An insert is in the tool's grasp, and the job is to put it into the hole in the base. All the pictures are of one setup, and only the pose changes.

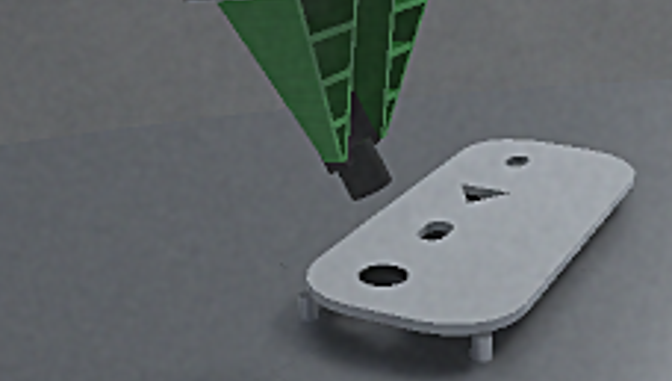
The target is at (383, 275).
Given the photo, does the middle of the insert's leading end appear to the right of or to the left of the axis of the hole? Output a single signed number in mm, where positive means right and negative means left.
-2.5

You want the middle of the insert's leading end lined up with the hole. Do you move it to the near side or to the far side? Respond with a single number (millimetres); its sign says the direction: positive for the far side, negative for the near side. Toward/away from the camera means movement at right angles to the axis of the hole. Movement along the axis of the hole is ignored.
1.9
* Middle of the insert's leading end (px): (372, 190)
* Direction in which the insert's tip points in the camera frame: [0.44, 0.83, 0.33]

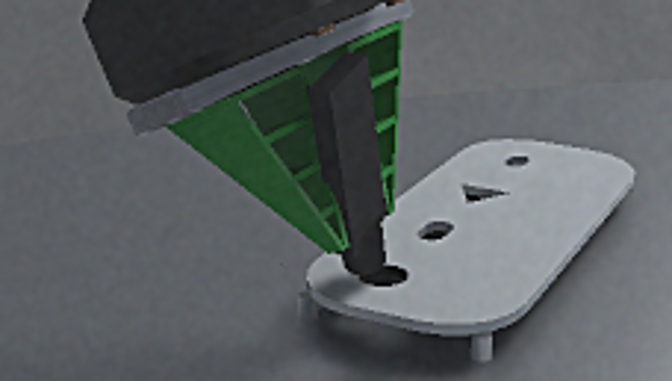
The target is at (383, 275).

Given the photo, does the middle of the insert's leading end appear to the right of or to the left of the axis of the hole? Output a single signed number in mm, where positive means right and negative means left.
-4.5

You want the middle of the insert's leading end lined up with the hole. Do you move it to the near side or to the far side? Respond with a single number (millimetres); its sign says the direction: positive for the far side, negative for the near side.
-0.6
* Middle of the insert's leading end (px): (364, 262)
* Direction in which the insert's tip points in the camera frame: [0.09, 0.70, 0.71]

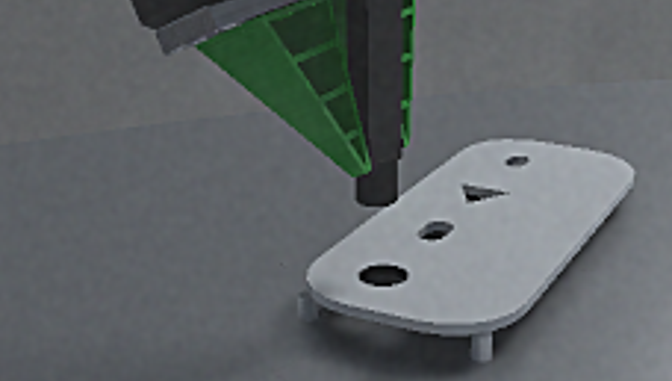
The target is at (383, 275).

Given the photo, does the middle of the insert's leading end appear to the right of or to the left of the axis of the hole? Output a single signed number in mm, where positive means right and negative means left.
-1.4

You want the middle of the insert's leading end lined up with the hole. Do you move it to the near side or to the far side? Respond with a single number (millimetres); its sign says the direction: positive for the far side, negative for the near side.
-9.0
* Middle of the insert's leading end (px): (376, 199)
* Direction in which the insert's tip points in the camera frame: [0.00, 0.86, 0.50]

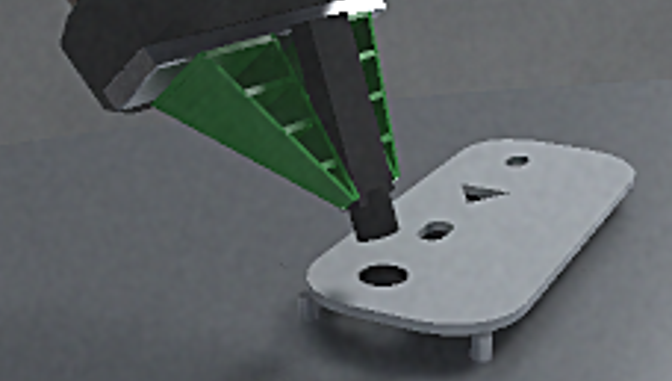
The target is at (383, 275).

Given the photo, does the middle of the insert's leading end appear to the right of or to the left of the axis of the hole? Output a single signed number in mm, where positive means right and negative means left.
-1.1

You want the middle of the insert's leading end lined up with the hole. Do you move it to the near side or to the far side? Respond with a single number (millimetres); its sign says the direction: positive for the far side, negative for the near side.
1.9
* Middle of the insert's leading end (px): (378, 235)
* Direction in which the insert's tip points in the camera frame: [0.25, 0.92, 0.31]

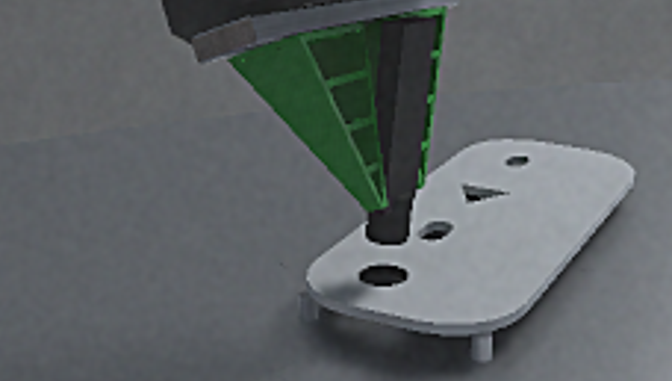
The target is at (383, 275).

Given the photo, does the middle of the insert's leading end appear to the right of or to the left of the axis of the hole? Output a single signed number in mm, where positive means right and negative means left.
1.0

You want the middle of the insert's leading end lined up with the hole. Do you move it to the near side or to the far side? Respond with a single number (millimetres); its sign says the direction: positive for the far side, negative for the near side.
-1.9
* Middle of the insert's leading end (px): (386, 238)
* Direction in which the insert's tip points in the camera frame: [-0.10, 0.89, 0.45]

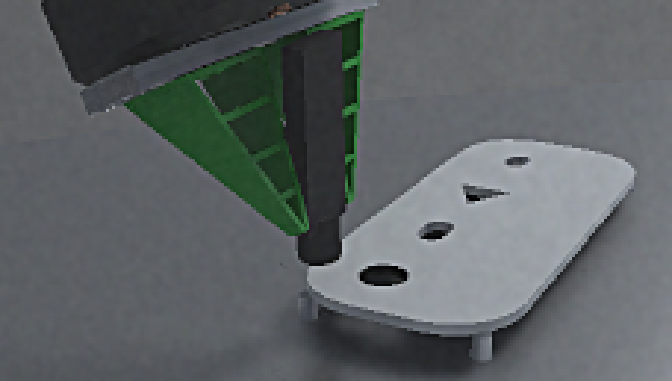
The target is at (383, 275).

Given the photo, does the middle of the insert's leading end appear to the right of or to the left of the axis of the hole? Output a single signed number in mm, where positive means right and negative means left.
-15.6

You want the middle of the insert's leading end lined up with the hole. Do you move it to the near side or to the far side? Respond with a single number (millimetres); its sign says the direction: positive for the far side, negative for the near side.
3.3
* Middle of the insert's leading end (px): (319, 256)
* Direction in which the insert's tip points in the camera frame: [0.00, 0.84, 0.54]
